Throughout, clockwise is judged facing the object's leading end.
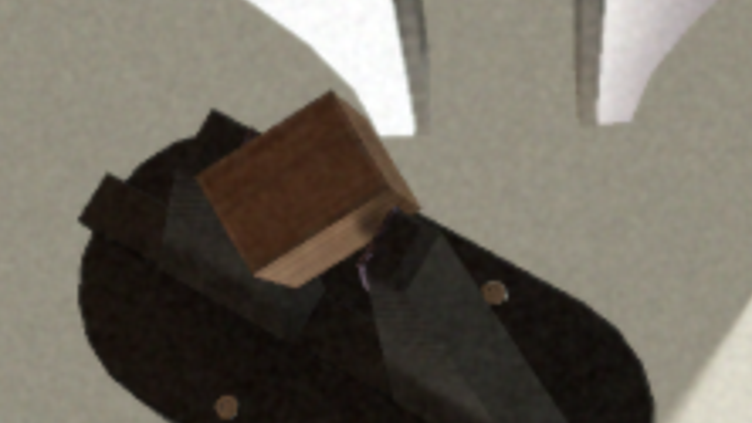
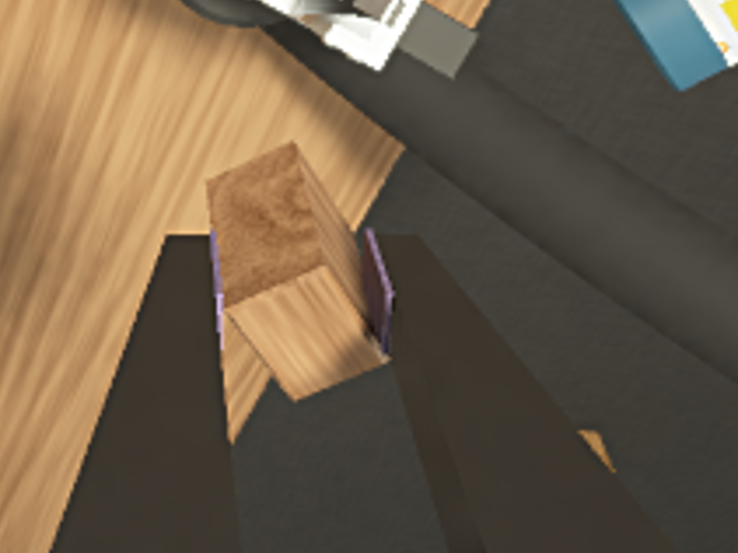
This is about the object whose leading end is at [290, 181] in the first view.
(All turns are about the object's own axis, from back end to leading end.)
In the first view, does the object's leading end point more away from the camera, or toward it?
Toward
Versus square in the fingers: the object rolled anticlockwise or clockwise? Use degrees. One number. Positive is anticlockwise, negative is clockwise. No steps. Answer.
-29.7
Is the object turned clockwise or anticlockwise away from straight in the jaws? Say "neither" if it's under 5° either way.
Clockwise
